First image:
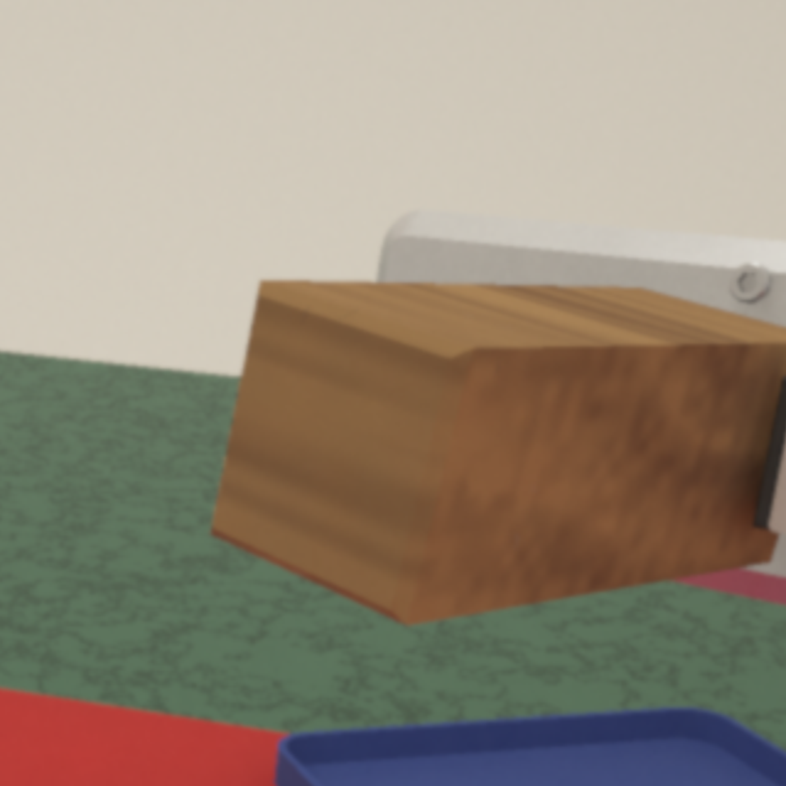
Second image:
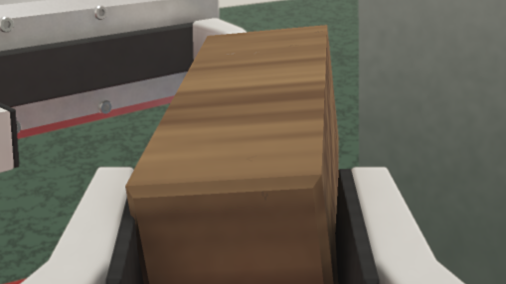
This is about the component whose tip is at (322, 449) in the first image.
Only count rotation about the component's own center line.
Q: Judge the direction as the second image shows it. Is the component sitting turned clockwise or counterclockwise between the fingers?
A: Counterclockwise
